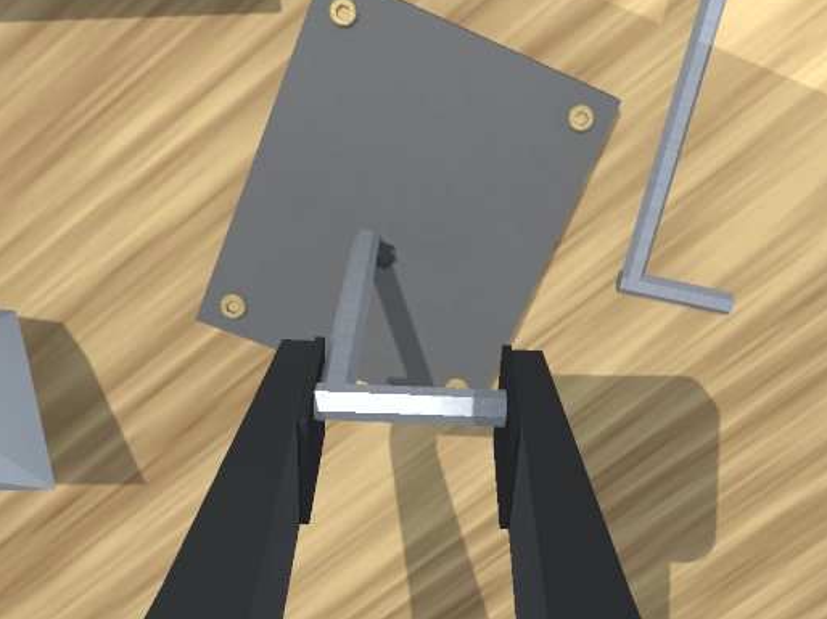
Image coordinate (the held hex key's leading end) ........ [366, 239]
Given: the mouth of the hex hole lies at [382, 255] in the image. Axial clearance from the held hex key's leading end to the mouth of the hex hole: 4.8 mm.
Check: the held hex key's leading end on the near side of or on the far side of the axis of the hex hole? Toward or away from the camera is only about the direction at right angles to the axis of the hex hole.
Near side
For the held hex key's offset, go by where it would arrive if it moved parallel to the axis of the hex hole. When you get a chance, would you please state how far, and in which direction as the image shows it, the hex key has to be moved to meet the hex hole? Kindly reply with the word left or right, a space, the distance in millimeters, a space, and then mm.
right 3 mm
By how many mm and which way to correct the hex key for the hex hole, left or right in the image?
3 mm right
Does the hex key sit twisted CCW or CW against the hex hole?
It sits twisted 20° CCW.
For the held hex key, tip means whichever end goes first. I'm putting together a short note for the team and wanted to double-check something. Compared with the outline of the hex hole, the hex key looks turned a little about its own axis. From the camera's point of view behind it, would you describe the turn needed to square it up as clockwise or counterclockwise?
Clockwise
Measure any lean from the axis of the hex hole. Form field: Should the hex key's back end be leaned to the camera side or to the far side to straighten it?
The back end should be leaned 5° to the camera side.
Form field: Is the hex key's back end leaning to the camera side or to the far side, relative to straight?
The back end leans 5° to the far side.
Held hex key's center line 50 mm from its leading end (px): [341, 368]
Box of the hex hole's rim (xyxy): [369, 242, 396, 269]
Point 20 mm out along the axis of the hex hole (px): [376, 289]
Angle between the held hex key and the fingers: 6°
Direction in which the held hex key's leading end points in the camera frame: [-0.07, -0.40, 0.91]
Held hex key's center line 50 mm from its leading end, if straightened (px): [341, 340]
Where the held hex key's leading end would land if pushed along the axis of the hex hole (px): [368, 232]
